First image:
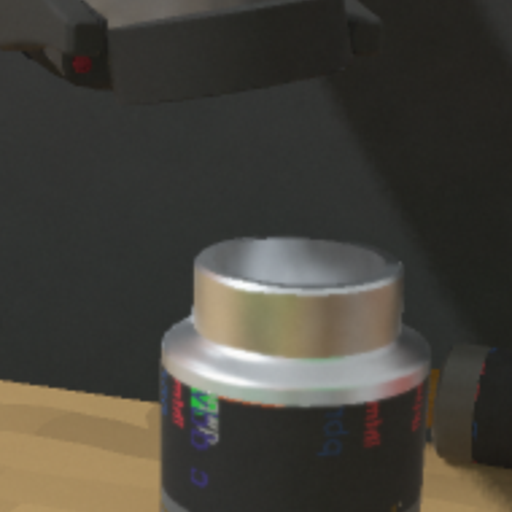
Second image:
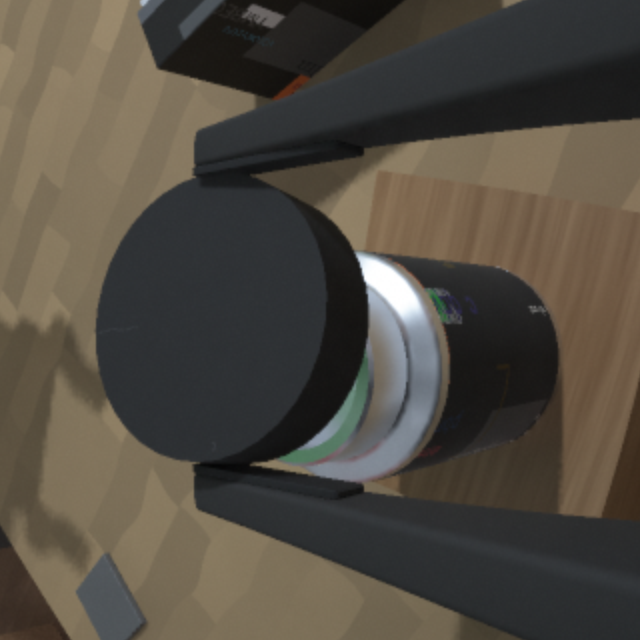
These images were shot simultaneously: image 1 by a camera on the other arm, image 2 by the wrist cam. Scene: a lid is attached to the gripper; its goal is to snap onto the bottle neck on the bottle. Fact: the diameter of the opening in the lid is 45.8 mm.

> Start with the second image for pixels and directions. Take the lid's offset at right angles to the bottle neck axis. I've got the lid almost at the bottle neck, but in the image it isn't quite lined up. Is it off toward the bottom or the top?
top
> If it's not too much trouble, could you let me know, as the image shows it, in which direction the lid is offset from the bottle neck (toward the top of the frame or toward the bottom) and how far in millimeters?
Toward the top of the frame, 9.4 mm
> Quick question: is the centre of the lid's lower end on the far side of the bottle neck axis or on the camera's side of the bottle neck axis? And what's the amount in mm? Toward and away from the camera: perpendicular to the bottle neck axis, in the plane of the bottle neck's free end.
Camera's side, 18.1 mm
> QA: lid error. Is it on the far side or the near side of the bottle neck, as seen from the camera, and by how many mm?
Near side, 18.1 mm
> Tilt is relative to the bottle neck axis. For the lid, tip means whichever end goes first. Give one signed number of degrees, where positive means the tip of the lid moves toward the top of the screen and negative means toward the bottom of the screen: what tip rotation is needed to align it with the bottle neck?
9
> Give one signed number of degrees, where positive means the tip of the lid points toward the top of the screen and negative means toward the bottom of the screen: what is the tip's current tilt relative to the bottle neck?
-9
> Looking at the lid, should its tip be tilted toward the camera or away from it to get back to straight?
toward
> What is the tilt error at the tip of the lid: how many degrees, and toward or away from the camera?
8° away from the camera
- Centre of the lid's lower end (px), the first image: (234, 83)
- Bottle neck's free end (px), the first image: (299, 260)
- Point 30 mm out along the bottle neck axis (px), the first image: (304, 116)
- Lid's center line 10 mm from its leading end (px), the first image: (226, 35)
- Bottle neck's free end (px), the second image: (293, 371)
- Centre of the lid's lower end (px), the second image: (248, 327)
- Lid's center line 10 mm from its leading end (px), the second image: (215, 318)
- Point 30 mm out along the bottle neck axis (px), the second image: (198, 377)
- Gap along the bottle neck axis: 33.9 mm
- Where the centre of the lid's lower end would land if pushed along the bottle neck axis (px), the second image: (354, 326)
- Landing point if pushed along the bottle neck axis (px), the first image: (231, 241)
